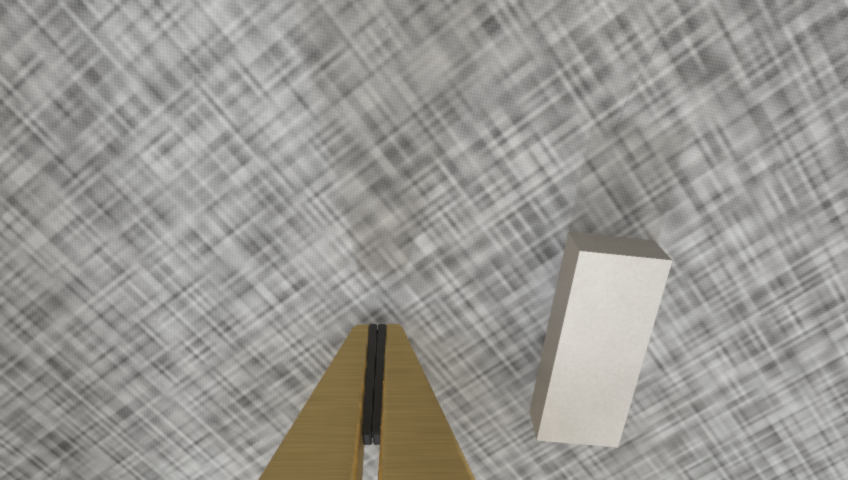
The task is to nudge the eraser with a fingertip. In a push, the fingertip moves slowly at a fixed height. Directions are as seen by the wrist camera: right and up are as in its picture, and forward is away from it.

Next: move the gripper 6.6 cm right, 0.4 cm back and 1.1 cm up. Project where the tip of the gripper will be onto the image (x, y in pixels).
(662, 285)

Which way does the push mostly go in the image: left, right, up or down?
right

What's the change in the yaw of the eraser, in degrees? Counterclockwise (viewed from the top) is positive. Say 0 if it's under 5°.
-48
